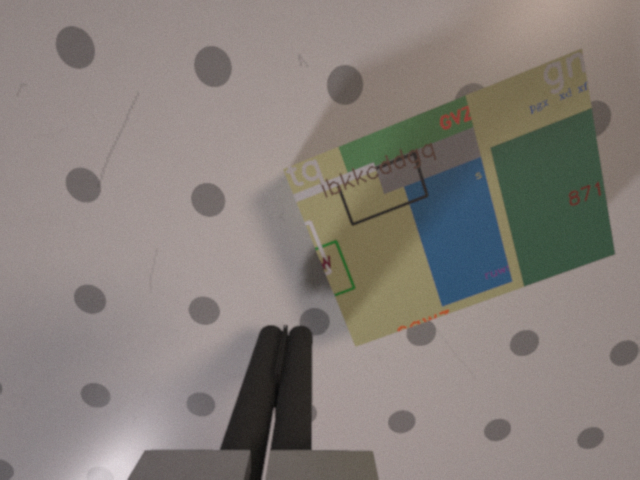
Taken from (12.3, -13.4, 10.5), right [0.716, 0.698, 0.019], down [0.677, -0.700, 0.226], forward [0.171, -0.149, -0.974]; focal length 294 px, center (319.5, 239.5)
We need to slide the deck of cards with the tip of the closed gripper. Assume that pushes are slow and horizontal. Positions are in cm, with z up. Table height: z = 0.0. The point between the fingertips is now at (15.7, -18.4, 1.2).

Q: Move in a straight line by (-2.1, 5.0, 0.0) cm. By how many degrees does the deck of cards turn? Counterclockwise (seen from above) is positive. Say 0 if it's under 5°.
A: -23

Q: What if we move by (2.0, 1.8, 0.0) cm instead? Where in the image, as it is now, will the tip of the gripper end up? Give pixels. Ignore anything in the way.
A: (362, 344)

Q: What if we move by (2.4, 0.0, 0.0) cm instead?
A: (333, 383)
